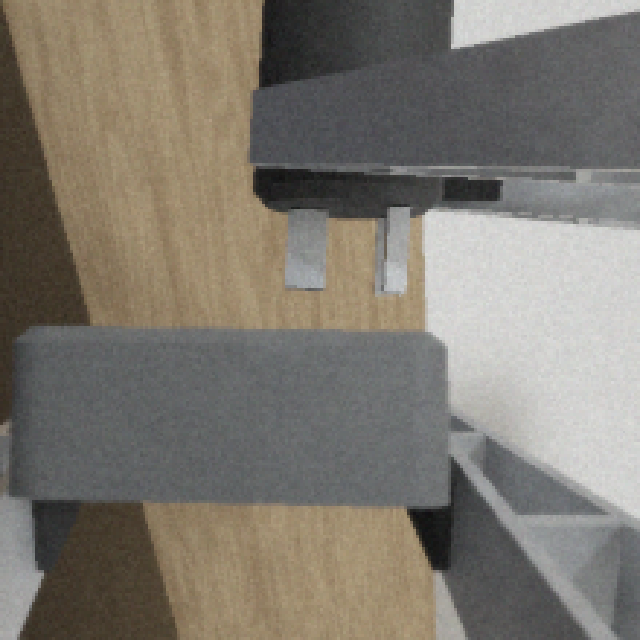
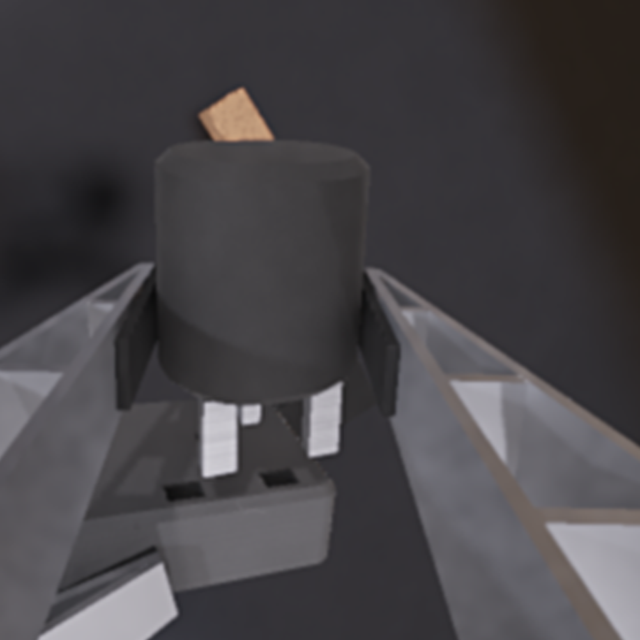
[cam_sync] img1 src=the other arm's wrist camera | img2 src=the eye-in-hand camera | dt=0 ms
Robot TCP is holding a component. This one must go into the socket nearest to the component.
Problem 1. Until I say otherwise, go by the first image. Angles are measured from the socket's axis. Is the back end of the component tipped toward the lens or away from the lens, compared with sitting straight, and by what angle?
Toward the lens, 5.3°

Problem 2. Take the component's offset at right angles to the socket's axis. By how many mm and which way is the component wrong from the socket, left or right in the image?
9.9 mm right

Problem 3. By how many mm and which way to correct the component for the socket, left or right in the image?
9.9 mm left

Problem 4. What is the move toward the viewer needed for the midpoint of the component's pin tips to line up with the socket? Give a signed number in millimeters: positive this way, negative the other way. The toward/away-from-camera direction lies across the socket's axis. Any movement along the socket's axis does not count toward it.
4.4

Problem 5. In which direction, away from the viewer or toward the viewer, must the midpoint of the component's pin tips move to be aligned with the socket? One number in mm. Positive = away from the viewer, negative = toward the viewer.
-4.4
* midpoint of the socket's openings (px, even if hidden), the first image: [291, 349]
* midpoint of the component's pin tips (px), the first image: [341, 292]
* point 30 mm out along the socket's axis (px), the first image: [293, 200]
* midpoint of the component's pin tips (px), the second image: [255, 433]
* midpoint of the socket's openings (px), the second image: [220, 460]
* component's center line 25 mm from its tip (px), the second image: [258, 327]
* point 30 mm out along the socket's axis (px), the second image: [231, 338]
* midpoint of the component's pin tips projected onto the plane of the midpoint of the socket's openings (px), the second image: [250, 483]
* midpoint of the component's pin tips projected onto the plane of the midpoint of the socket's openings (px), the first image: [340, 350]

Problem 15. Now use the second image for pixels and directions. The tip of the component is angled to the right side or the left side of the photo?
It is angled to the right side.
